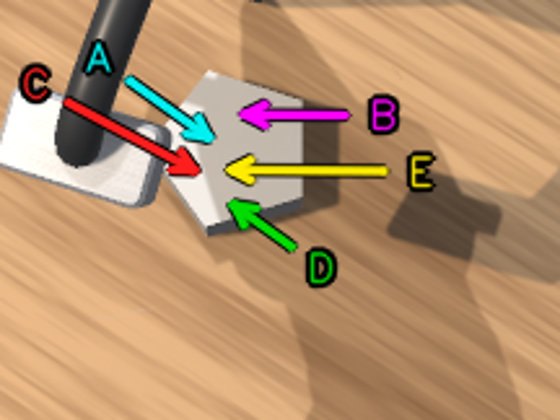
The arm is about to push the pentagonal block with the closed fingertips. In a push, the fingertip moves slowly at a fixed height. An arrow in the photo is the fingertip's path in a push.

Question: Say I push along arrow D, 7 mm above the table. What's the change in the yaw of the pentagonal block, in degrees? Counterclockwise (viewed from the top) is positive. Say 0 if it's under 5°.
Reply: -20
